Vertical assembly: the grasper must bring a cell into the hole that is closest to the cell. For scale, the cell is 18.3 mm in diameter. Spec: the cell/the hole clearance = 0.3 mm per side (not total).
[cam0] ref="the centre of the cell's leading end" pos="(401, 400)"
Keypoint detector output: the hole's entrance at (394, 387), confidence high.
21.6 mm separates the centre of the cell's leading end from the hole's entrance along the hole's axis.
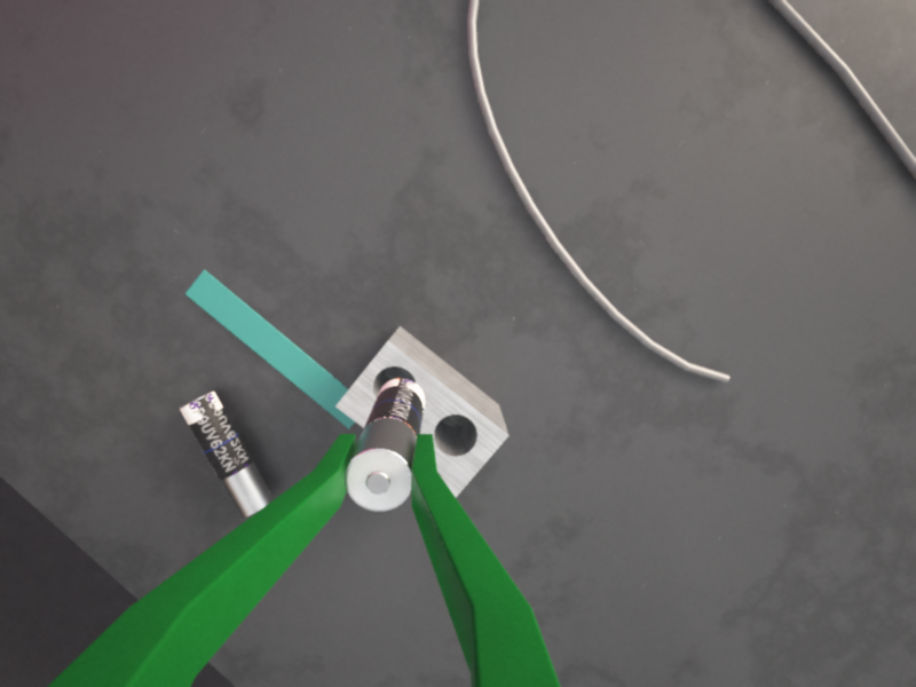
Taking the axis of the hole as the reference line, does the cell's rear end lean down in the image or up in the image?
down
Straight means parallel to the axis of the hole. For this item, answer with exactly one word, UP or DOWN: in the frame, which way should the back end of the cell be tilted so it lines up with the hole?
UP
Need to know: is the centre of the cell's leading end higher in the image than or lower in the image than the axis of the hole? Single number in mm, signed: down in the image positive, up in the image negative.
-0.3
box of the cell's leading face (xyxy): [377, 378, 424, 422]
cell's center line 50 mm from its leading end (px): (385, 456)
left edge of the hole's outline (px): (373, 387)
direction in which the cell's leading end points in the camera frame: [0.00, -0.21, 0.98]
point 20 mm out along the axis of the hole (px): (389, 400)
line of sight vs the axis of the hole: 15°
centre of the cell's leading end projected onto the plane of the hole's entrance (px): (406, 387)
